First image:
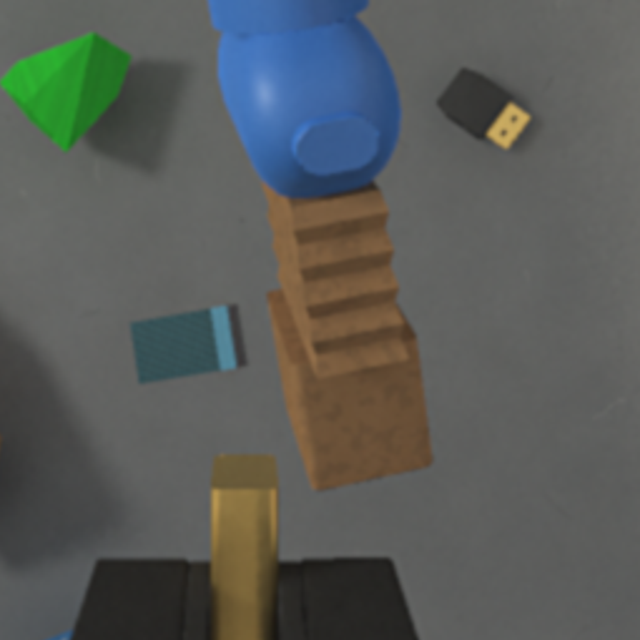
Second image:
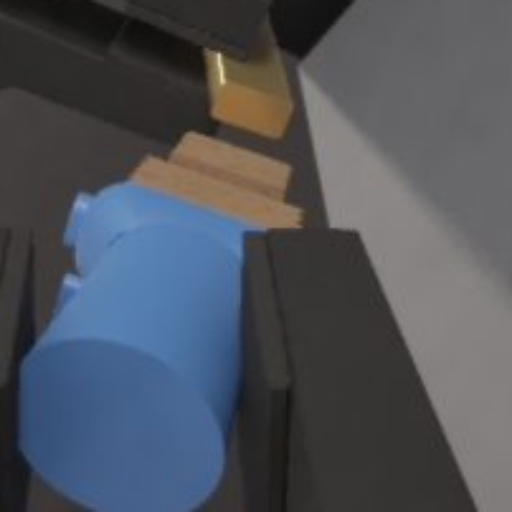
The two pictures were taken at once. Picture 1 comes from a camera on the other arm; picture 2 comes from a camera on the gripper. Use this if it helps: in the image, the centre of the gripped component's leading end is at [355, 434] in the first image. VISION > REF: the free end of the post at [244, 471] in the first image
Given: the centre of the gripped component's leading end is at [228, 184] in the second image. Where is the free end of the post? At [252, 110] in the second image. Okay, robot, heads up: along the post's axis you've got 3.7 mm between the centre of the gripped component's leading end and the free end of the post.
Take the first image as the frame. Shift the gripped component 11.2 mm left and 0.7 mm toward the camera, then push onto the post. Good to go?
Not yet. Swing the gripped component's rear end 9 deg right and 17 deg away from the camera, pivoting on its leading end. Turn it 5 deg clockwise, as seen from its rear end. Then make that move, and push it straight on.

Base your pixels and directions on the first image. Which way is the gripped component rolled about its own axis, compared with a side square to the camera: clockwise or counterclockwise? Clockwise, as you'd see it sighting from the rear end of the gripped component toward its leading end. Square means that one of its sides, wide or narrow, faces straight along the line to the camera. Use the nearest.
counterclockwise

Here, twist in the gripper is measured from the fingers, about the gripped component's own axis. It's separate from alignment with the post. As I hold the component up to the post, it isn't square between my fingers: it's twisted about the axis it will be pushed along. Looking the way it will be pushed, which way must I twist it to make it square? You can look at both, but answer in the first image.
Counterclockwise

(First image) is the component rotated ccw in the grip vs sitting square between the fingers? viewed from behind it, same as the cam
no
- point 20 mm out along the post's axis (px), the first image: [245, 274]
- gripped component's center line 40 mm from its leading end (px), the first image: [296, 52]
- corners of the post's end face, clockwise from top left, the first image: [213, 454], [275, 454], [279, 489], [210, 489]
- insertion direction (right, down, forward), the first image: [0.00, 1.00, 0.03]
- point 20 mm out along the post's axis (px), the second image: [266, 177]
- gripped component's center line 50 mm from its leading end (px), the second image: [170, 307]
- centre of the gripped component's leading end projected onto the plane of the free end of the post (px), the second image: [227, 171]
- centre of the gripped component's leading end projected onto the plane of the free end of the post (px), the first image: [355, 470]
